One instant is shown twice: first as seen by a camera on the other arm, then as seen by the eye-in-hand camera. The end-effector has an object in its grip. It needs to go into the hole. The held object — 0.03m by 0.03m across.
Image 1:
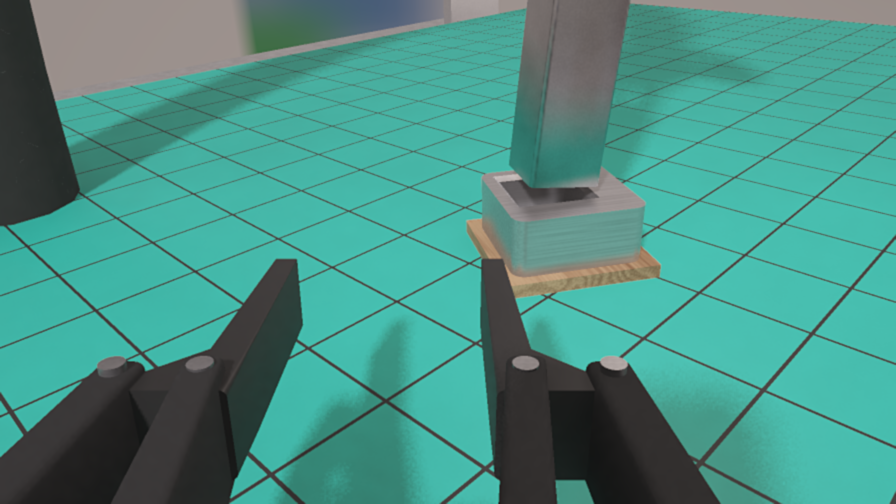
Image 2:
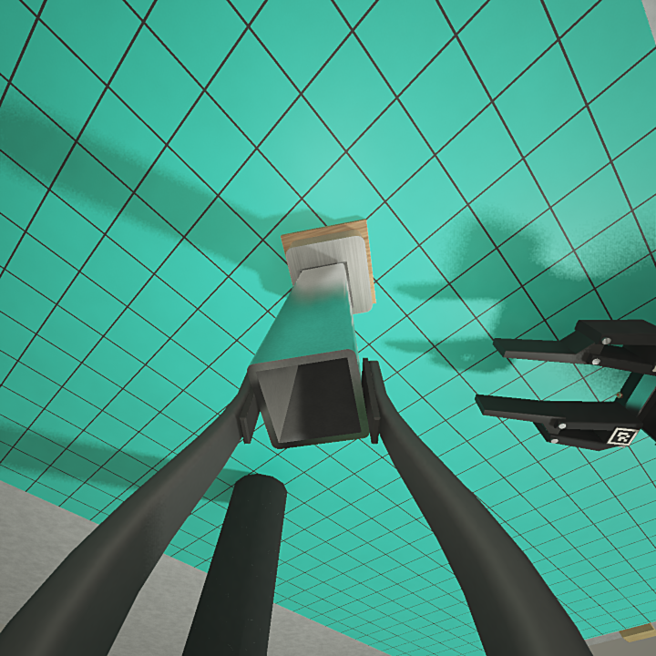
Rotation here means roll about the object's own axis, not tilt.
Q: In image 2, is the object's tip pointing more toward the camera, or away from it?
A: Away
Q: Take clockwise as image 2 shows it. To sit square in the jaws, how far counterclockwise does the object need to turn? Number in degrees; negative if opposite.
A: -10
